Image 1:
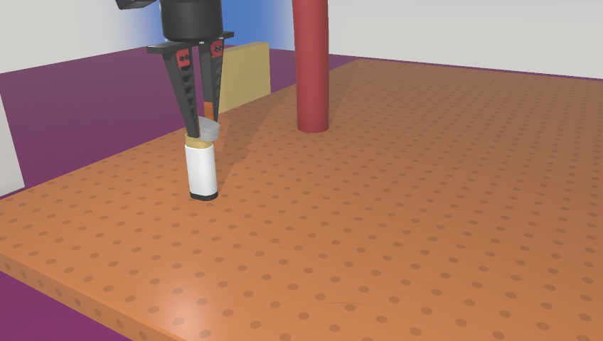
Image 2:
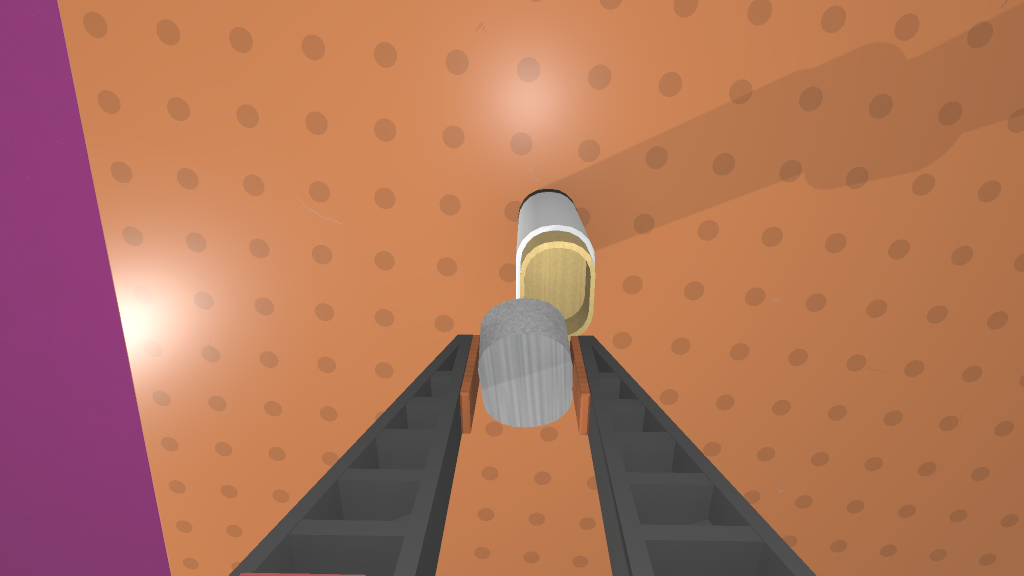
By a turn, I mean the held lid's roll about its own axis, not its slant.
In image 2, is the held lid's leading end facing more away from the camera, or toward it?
away

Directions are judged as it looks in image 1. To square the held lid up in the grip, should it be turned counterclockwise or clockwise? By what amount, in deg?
4 degrees clockwise
